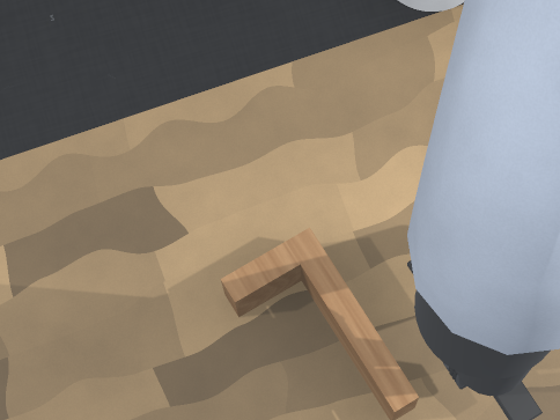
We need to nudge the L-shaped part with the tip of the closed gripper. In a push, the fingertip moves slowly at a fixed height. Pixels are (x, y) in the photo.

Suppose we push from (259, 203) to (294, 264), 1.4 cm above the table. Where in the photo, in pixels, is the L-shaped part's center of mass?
(326, 313)

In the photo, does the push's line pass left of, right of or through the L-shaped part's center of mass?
Through it

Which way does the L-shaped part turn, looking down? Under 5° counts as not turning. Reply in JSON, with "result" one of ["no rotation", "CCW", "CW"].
{"result": "no rotation"}
